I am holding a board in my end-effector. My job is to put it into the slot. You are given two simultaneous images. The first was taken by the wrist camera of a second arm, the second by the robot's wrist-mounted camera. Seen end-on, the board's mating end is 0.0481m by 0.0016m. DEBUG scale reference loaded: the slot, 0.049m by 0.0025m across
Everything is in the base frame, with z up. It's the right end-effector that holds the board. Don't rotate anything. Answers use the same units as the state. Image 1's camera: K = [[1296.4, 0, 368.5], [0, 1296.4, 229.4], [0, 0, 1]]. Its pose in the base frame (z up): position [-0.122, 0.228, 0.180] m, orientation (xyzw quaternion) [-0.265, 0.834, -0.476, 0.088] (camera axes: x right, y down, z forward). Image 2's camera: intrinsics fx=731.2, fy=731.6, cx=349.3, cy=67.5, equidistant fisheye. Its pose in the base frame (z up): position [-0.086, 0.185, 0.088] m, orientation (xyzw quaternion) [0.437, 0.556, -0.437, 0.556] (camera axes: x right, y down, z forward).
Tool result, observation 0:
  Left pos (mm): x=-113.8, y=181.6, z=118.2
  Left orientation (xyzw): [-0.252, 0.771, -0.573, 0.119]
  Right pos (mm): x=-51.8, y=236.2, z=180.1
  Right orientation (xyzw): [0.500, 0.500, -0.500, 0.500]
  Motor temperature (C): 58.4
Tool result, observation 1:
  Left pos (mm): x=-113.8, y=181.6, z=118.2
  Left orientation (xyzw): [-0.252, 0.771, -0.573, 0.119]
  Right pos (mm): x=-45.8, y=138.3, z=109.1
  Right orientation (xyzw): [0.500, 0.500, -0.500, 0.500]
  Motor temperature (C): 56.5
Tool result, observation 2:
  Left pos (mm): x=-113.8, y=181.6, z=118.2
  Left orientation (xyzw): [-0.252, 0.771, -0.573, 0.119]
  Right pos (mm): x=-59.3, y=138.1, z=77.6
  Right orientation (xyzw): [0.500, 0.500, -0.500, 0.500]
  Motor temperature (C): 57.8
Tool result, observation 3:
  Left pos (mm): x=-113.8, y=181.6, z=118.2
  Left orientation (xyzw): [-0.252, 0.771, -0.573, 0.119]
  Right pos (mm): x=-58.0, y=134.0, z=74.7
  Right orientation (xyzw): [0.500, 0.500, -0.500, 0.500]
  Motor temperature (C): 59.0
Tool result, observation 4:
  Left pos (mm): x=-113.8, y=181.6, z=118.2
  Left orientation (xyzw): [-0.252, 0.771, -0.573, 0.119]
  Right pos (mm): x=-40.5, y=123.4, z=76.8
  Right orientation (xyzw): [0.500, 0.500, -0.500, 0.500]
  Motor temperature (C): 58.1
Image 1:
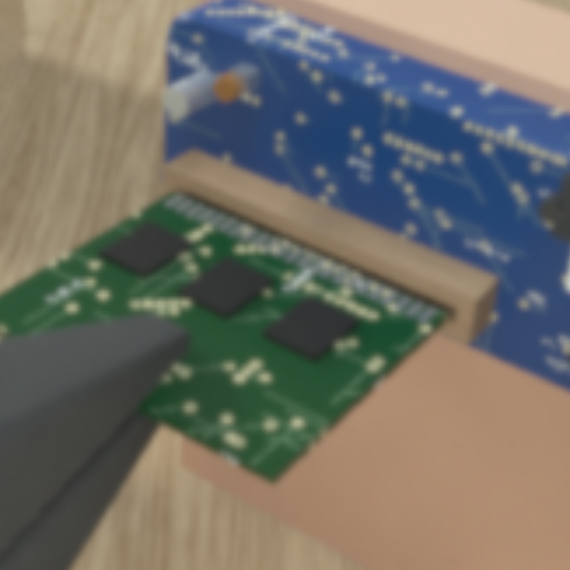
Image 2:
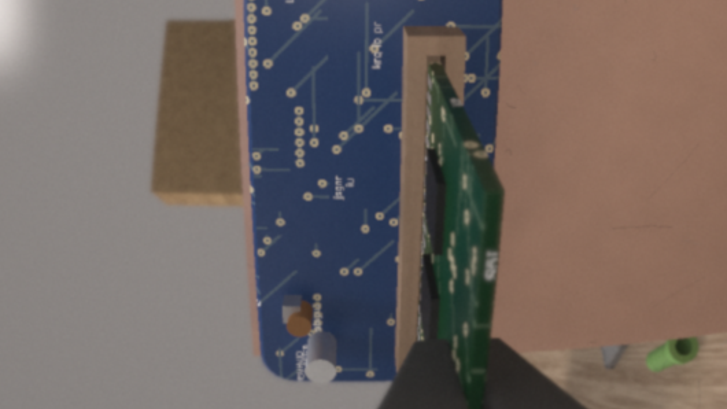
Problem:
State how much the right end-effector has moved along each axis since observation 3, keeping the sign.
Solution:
x=17.5, y=-10.6, z=2.1

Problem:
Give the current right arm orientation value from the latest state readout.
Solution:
[0.500, 0.500, -0.500, 0.500]

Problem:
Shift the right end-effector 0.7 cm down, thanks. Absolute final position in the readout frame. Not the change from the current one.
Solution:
x=-40.5, y=123.4, z=69.8

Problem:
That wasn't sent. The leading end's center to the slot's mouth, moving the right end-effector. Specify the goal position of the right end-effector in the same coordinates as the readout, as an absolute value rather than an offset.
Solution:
x=-40.5, y=121.8, z=76.4
